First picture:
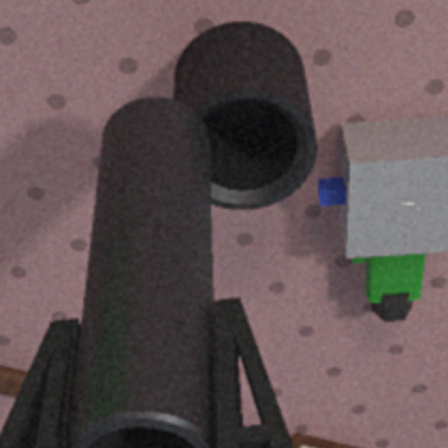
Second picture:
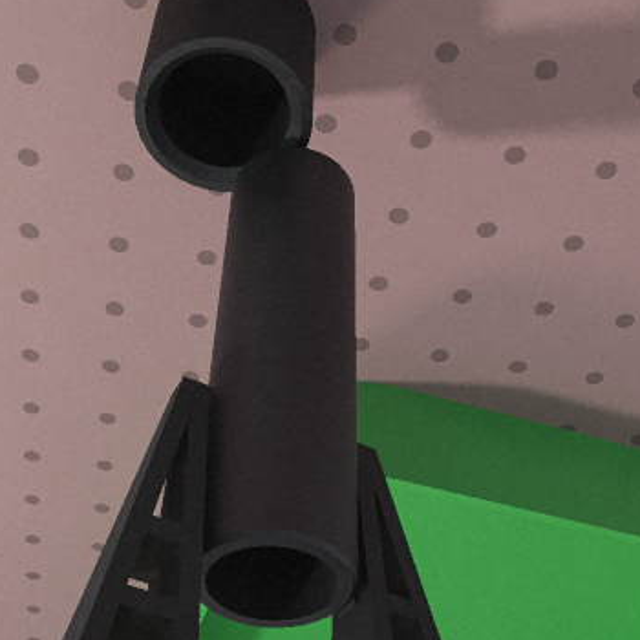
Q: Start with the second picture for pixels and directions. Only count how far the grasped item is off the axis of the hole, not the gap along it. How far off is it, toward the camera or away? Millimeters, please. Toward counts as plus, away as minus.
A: -13.0 mm

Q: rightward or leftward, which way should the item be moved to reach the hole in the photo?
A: leftward

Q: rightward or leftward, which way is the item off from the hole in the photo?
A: rightward
